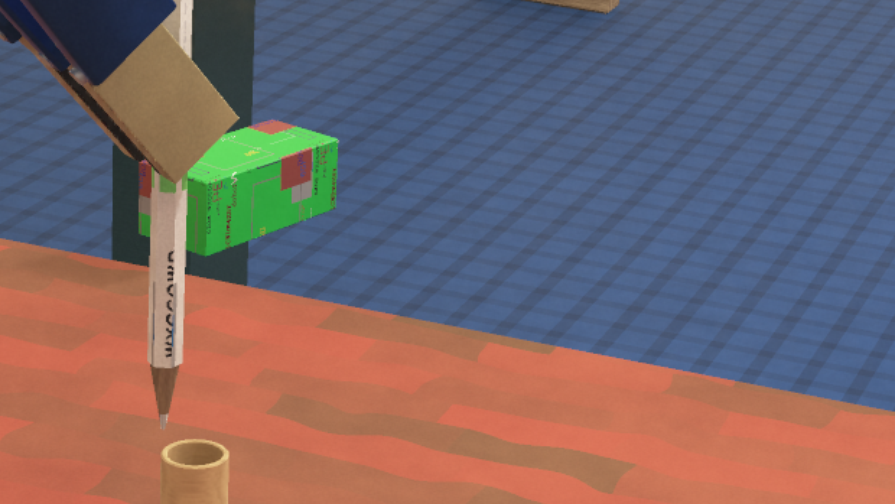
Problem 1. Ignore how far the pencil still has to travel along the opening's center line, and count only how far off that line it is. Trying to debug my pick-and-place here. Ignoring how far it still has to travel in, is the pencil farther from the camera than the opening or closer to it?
Closer

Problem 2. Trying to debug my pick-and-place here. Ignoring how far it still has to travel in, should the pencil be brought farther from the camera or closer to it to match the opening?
Farther

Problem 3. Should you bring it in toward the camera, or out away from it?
Out away from it

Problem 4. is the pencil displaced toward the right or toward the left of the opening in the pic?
toward the left
